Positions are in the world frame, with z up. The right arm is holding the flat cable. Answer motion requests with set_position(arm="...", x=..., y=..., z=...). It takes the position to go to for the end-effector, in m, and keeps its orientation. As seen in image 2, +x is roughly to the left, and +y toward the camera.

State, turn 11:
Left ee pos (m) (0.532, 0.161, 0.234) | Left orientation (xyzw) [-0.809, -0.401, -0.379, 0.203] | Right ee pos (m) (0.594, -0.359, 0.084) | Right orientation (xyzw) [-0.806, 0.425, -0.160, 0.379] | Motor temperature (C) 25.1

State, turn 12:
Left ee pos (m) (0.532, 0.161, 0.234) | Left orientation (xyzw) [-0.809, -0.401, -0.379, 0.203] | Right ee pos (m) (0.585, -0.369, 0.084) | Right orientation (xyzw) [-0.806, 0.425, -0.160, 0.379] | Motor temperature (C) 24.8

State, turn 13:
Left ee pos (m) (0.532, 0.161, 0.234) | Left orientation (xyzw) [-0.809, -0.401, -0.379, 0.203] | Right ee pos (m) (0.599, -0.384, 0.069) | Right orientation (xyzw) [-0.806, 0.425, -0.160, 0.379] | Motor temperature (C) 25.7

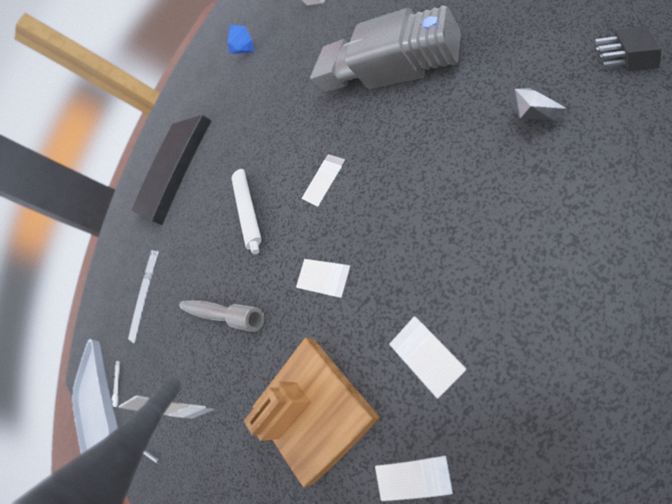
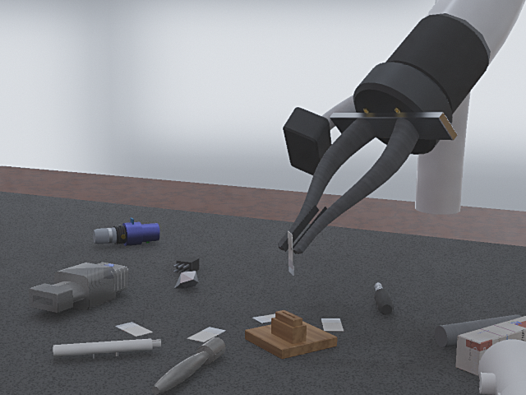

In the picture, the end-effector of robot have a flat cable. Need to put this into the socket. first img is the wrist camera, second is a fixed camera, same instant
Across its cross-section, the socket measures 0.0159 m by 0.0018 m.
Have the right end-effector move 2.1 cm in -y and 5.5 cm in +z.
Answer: set_position(arm="right", x=0.599, y=-0.405, z=0.124)

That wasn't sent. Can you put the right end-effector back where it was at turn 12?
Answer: set_position(arm="right", x=0.585, y=-0.369, z=0.084)
